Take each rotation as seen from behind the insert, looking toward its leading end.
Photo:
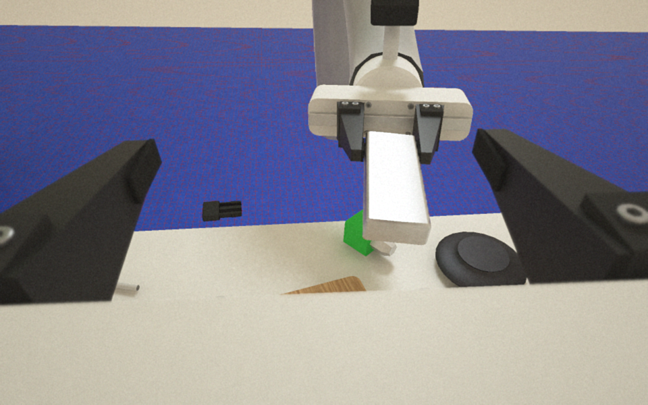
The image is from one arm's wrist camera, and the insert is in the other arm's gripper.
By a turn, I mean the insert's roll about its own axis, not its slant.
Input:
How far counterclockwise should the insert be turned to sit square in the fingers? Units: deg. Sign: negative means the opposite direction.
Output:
-4
